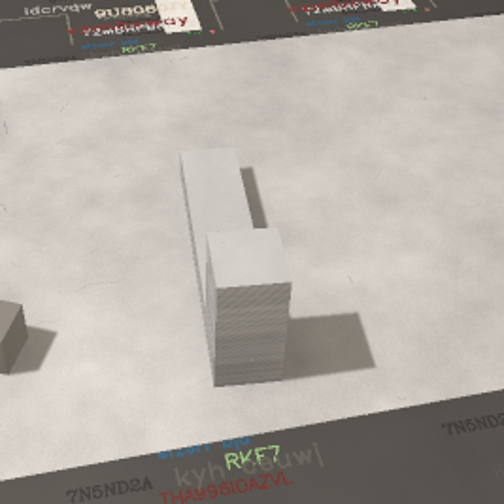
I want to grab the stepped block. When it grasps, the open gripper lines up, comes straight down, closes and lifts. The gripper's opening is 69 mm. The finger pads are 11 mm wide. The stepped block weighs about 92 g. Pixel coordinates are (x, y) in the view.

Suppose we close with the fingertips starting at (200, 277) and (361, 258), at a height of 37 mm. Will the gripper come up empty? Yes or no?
No
